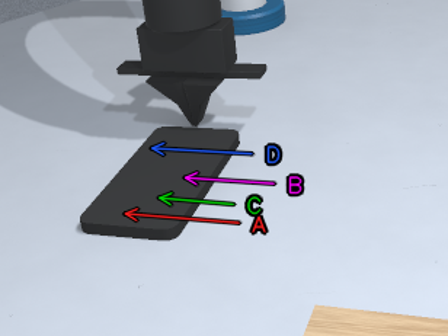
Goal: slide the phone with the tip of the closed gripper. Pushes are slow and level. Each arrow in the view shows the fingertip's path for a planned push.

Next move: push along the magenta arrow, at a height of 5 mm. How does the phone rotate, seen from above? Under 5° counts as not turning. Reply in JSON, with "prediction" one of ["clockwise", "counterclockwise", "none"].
{"prediction": "none"}

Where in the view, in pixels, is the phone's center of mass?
(165, 177)

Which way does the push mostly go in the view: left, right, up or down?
left

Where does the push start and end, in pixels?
From (274, 183) to (185, 177)
